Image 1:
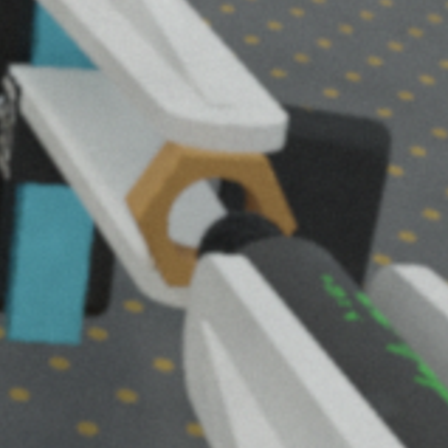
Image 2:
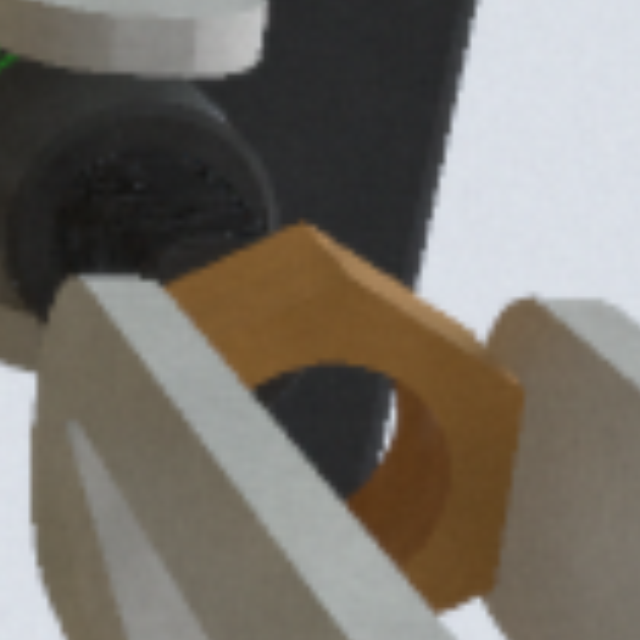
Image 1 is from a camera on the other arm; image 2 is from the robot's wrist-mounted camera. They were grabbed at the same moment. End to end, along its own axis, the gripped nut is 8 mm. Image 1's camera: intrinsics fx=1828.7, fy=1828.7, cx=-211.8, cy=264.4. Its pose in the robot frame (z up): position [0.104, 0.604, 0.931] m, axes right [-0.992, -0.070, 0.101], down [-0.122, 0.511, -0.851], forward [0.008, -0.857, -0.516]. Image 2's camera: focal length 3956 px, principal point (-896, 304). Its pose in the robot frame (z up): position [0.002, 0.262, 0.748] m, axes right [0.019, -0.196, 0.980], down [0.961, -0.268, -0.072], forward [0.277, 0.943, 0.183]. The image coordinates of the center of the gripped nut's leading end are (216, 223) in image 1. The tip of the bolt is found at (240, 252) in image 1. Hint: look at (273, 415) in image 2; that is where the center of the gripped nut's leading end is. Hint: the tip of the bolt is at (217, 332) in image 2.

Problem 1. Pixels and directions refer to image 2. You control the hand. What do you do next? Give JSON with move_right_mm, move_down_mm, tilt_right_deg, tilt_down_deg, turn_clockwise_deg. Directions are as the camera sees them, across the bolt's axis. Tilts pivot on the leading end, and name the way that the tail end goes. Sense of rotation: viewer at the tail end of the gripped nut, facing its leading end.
{"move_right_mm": 0.0, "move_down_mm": -0.4, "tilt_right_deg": 0, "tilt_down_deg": 0, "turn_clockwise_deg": 0}
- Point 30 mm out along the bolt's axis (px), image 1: (187, 178)
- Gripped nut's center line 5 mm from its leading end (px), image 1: (206, 211)
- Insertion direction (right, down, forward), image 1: [-0.01, 0.31, -0.95]
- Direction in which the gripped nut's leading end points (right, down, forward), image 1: [-0.01, 0.31, -0.95]
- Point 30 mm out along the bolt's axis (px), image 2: (395, 565)
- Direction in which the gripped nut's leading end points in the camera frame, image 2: [0.03, -0.31, 0.95]
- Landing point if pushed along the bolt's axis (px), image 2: (216, 339)
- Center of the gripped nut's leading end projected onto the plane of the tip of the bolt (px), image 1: (236, 252)
